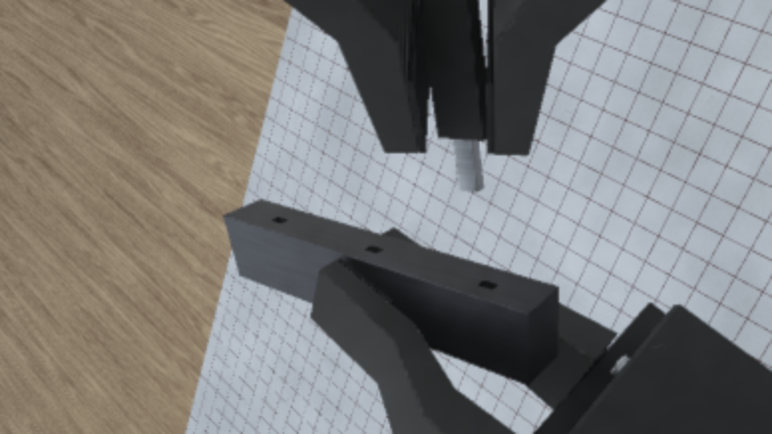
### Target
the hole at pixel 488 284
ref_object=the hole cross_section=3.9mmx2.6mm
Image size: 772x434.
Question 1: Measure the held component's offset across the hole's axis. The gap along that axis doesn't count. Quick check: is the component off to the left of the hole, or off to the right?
It's off to the left.
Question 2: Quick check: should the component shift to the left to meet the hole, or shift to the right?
It should shift to the right.
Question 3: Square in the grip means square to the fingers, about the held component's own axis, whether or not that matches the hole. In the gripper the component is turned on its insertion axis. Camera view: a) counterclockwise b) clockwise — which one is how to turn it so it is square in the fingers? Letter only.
a
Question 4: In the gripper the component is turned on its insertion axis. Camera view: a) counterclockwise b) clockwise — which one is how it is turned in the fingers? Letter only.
b
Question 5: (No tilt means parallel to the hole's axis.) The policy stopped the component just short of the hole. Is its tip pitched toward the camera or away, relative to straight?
Its tip is pitched toward the camera.
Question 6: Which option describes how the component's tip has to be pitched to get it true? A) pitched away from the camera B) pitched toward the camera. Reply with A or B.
A
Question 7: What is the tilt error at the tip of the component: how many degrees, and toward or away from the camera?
3.3° toward the camera
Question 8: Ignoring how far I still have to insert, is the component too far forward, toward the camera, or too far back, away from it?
It's too far forward.
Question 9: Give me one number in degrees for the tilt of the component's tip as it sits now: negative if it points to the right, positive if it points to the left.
-4.3°
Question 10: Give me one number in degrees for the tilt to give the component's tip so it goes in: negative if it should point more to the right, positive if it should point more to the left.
+4.3°
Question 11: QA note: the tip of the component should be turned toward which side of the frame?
Left
